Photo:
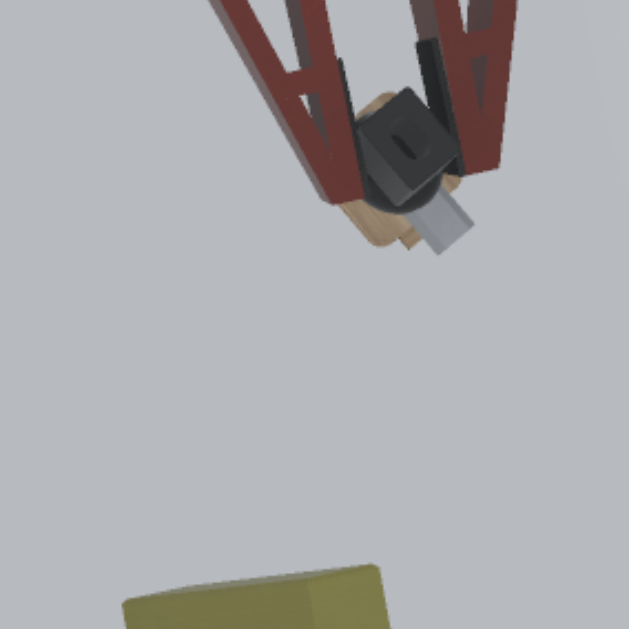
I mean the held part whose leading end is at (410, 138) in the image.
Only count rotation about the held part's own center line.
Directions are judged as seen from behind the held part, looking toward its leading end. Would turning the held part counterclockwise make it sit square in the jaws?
yes

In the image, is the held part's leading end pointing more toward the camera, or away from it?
toward

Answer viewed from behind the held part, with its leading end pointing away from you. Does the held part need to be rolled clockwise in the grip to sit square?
no
